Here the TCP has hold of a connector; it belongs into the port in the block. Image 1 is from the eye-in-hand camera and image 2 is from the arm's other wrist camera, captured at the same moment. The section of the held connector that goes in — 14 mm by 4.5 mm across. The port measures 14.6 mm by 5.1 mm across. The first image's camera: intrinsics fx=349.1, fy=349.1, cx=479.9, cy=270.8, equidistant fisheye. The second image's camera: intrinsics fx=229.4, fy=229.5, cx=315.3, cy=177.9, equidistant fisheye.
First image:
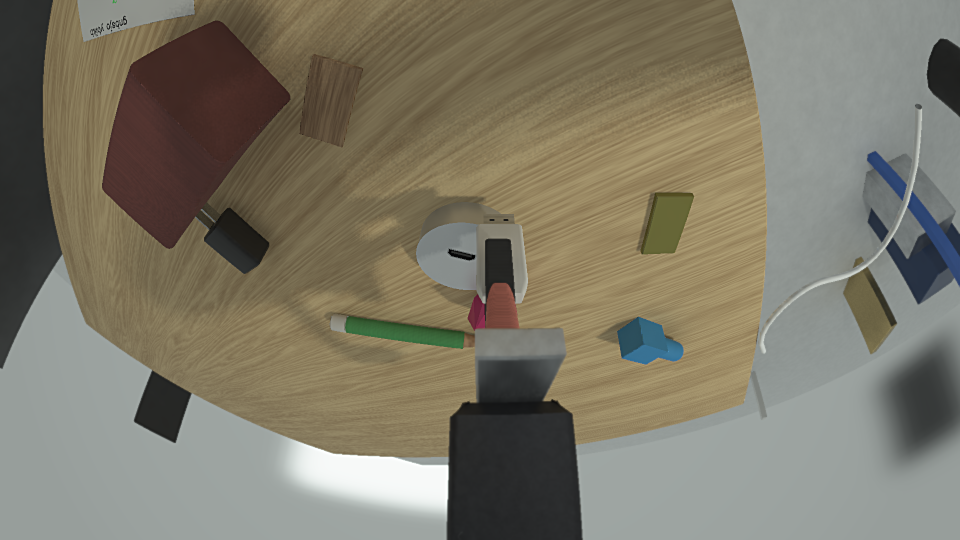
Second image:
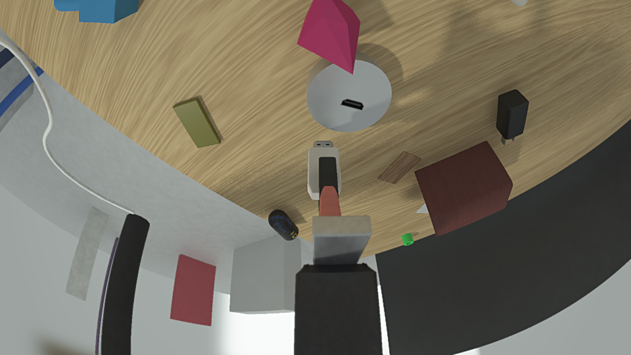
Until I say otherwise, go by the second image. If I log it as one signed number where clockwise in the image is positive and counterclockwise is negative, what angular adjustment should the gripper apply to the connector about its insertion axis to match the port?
16°
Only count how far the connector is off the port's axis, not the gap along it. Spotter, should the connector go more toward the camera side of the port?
Yes
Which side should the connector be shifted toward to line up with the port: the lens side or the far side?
the lens side
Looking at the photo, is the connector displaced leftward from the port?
Yes
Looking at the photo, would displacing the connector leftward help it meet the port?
No
